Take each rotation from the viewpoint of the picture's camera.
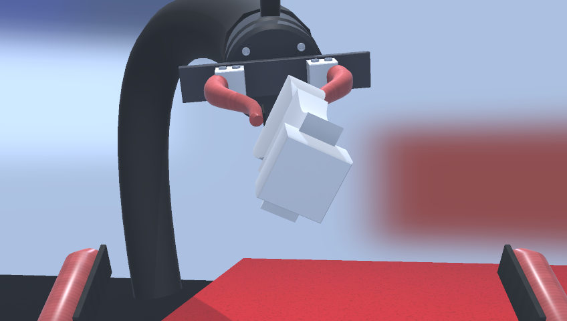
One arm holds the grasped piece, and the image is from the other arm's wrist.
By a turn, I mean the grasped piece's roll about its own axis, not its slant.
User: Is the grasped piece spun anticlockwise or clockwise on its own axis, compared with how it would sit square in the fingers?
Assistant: clockwise
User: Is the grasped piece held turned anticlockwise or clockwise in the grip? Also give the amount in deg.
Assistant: 29.4° clockwise
